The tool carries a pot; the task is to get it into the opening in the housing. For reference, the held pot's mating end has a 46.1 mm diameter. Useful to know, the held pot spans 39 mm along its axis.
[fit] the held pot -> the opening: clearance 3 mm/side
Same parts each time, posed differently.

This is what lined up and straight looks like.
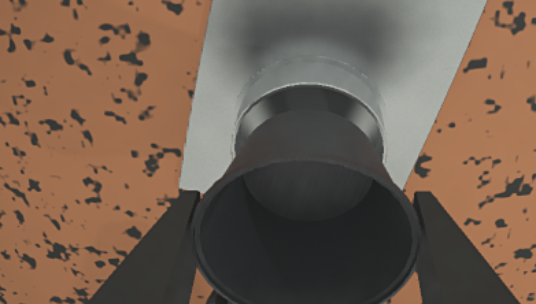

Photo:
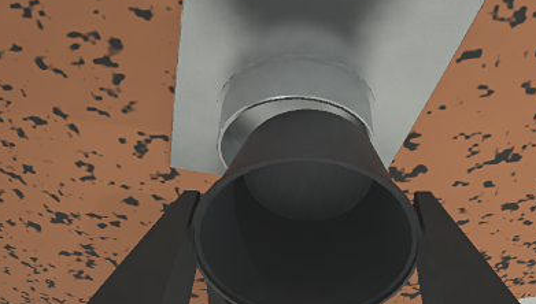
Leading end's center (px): (308, 169)

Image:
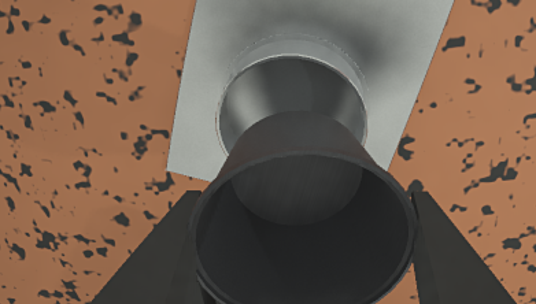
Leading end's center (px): (296, 172)

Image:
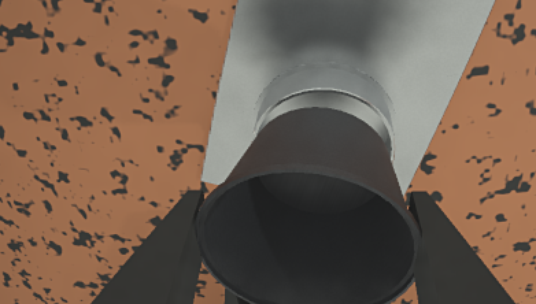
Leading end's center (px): (320, 164)

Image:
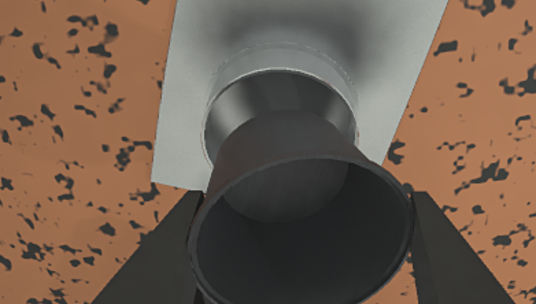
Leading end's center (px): (283, 170)

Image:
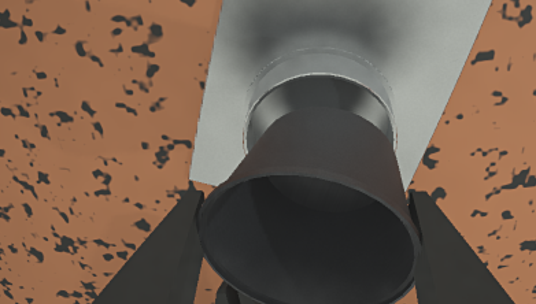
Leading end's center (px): (327, 163)

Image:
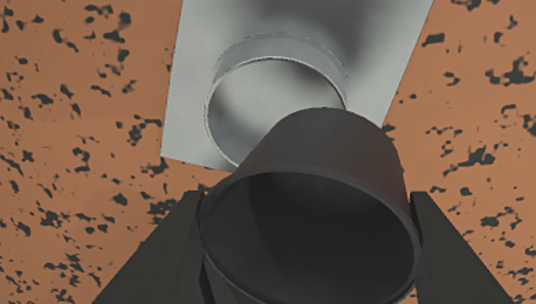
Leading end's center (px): (330, 165)

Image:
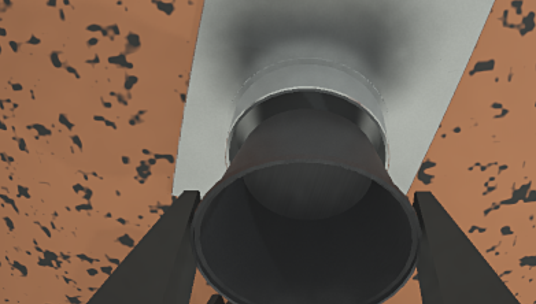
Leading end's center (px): (307, 168)
